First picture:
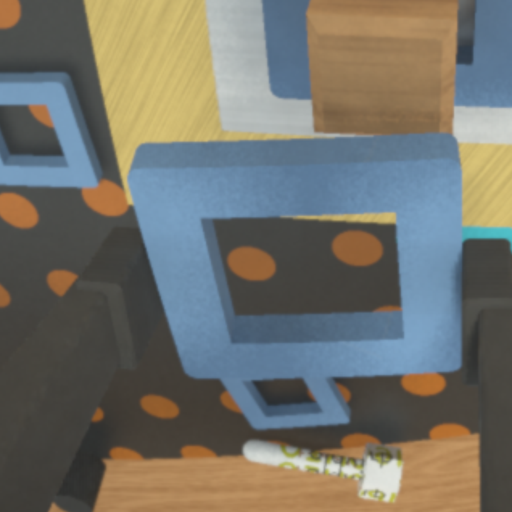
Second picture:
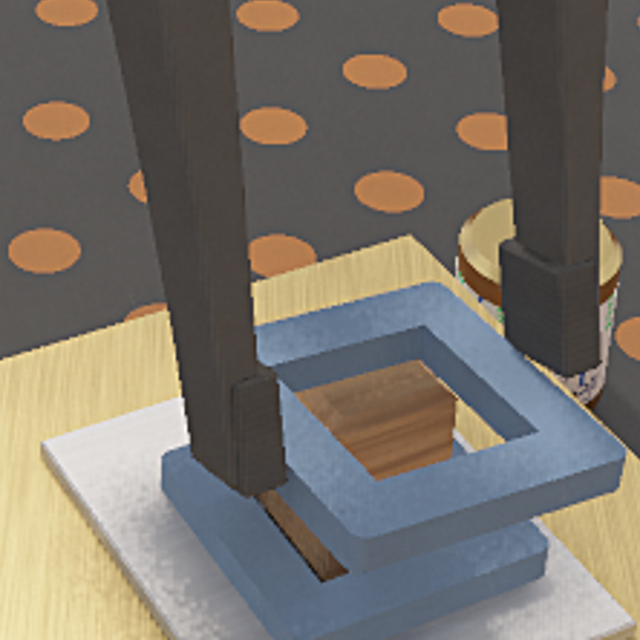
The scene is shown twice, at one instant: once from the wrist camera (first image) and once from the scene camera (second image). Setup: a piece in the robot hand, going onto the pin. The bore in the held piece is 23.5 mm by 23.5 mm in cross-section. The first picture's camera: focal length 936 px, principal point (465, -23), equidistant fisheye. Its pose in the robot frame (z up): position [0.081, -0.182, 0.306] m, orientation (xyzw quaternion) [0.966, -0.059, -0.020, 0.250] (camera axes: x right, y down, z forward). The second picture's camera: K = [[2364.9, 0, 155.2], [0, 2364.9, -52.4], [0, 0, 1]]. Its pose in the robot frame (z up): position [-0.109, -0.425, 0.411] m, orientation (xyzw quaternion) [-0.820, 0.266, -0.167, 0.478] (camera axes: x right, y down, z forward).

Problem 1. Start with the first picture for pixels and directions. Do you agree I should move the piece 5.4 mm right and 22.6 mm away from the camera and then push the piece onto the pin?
No. That move goes the wrong way. Swing the piece's back end 5° left and 2° away from the camera, pivoting on its leading end. Turn it 2° clockwise, as seen from its back end. Shift the piece 5.4 mm right and 22.6 mm toward the camera. Then guide it straight on.
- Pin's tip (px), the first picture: (380, 87)
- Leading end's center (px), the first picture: (308, 255)
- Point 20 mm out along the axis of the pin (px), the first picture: (365, 196)
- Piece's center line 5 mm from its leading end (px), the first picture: (307, 282)
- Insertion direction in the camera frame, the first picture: [0.01, -0.49, 0.87]
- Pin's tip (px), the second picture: (361, 367)
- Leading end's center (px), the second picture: (395, 434)
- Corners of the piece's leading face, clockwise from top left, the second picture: (174, 380), (432, 312), (625, 490), (352, 579)
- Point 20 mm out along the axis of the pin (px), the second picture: (371, 243)
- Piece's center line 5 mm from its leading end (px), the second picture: (401, 400)
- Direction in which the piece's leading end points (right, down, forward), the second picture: [-0.10, 0.90, 0.43]
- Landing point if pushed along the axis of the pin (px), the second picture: (390, 489)
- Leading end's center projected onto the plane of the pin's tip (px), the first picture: (317, 209)
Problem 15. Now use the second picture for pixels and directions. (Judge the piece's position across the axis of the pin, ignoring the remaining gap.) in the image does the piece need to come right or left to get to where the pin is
left
